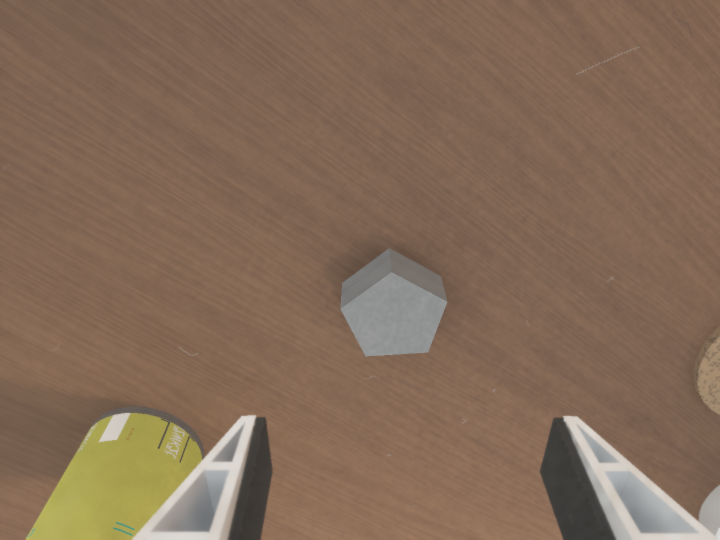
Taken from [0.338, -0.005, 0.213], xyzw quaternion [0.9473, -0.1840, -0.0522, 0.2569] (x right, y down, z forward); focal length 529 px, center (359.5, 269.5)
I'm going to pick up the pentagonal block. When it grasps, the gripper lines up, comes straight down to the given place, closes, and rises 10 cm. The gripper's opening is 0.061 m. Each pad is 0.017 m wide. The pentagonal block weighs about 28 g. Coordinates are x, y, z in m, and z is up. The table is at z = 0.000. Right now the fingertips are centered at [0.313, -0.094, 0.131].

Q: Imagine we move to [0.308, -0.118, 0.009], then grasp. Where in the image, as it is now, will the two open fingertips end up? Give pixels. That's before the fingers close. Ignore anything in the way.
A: [327, 262] and [464, 262]

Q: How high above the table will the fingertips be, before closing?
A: 0.009 m

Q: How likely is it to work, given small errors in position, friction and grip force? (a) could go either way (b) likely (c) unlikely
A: c
